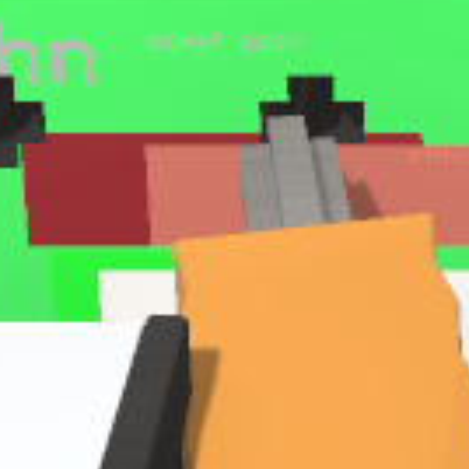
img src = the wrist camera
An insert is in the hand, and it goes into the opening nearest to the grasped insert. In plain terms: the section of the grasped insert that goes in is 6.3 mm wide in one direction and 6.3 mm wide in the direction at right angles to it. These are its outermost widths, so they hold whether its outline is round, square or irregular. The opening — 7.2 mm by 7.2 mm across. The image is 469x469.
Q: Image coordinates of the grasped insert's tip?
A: [286, 156]

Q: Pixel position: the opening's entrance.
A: [311, 122]

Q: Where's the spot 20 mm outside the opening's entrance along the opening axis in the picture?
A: [279, 294]

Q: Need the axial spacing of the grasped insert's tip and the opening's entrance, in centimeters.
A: 0.50 cm

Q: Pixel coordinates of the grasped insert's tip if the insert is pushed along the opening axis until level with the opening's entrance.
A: [294, 119]

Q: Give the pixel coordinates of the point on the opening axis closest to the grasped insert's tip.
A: [304, 159]

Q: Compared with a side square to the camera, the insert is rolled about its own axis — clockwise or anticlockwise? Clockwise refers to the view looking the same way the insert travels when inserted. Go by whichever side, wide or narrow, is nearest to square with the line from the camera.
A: clockwise

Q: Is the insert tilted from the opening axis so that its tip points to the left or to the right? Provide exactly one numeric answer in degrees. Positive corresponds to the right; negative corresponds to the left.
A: -11

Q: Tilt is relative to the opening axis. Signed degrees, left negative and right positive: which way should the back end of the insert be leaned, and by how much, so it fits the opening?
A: -11°

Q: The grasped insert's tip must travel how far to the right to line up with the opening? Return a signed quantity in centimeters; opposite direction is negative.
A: 0.12

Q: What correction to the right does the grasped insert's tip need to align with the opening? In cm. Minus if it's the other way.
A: 0.12
